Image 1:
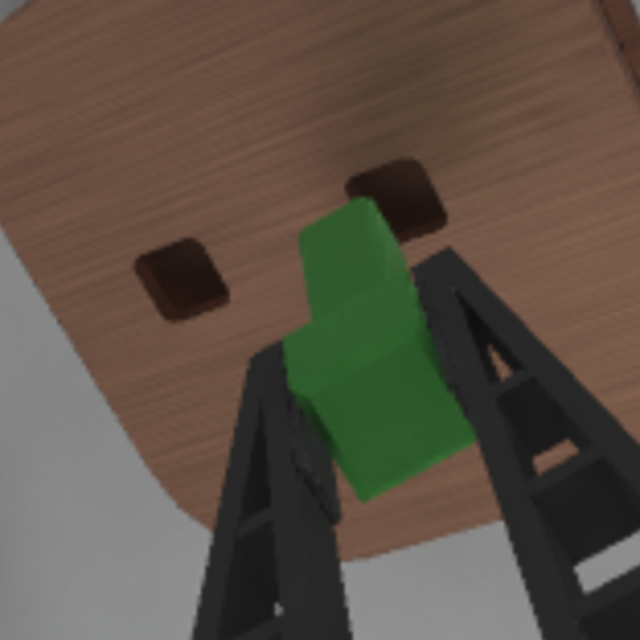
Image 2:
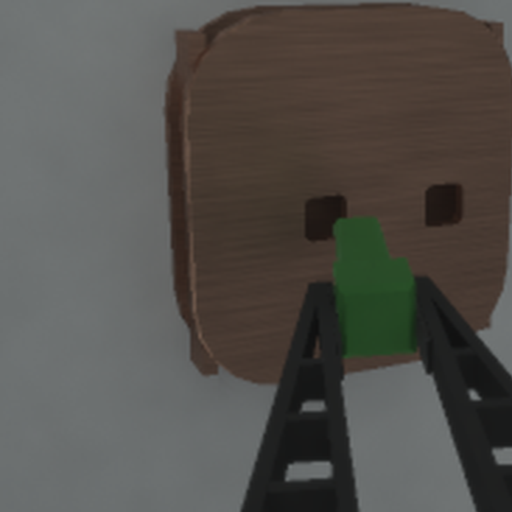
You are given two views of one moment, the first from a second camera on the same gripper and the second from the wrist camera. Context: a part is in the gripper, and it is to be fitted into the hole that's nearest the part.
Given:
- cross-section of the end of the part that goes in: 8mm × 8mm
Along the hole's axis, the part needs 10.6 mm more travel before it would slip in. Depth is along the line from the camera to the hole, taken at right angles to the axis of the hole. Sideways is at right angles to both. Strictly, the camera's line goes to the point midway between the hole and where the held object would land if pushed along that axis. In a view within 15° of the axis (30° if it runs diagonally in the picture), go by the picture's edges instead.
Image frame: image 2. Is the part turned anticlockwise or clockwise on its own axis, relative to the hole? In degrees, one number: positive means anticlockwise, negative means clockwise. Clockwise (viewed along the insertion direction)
3

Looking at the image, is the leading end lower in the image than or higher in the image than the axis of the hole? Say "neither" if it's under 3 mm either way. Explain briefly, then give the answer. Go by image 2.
Leading end at (357, 238), hole at (325, 218)
Gap along the axis ≈ 10.6 mm
Pushed straight in, it lands at (334, 224)
Its miss has a component of 6.9 px toward the bottom of the picture
Scale that way ≈ 5.13 px/mm
Offset = 6.9 / 5.13 = 1.3 mm
So: neither
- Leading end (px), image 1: (350, 248)
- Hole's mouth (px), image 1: (396, 203)
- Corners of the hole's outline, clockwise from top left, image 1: (339, 180), (415, 152), (453, 225), (378, 252)
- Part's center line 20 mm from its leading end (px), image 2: (366, 276)
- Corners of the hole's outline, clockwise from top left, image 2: (304, 198), (346, 194), (346, 237), (304, 242)
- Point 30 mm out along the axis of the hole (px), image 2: (396, 263)
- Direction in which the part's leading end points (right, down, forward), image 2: [-0.08, -0.33, 0.94]
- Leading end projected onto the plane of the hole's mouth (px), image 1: (374, 197)
